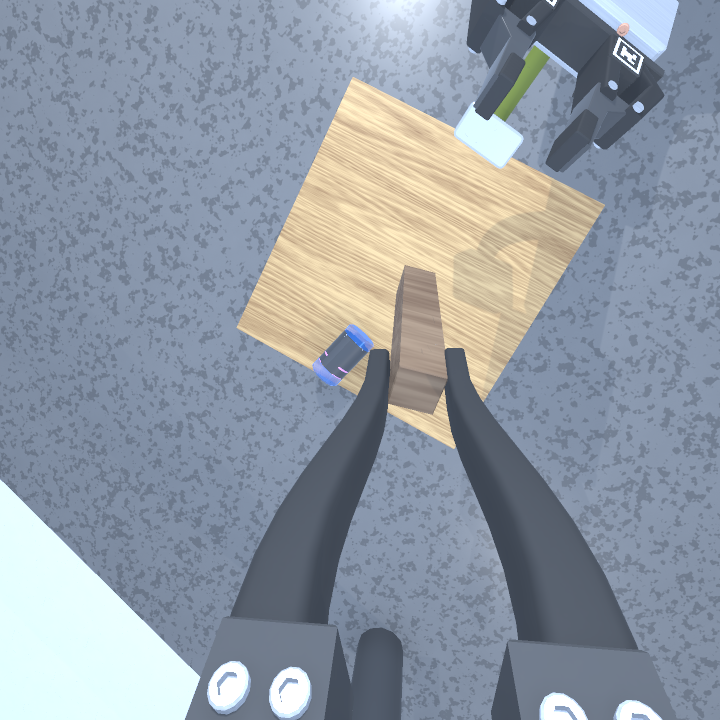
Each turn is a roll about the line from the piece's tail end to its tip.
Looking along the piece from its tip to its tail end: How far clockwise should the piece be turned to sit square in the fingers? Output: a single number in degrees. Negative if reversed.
+18

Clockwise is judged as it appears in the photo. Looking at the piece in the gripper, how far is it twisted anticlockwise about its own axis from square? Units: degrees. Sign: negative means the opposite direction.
-18

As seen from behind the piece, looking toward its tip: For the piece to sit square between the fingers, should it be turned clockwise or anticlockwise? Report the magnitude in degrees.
Anticlockwise, 18 degrees
